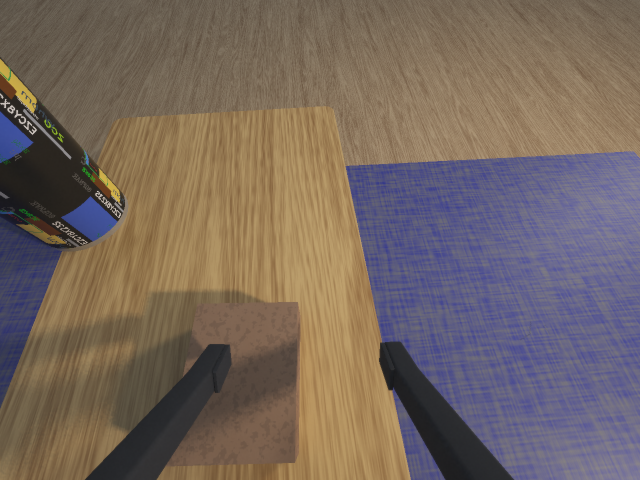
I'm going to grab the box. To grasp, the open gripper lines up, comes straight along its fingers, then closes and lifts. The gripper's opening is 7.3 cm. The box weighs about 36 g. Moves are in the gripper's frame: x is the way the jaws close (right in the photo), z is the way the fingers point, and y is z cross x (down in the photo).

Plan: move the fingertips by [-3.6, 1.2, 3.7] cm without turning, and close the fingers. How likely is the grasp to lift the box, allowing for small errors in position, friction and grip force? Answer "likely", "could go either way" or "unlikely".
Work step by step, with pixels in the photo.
Open fingertips: [191, 333] and [308, 332]
Their height above the table: 1.2 cm
Way in: clear.
The fingers overlap it by 3.4 cm from their tips.
Width at the pads: 5.8 cm
Once gripped, the pads press on it head-on.
Weight: about 36 g
Center of mass: [246, 376]
The pads can hold that.
Answer: likely

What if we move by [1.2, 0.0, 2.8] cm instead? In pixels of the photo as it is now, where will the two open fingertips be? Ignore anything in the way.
[265, 322] and [388, 321]

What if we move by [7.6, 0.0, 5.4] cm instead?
[366, 301] and [473, 300]
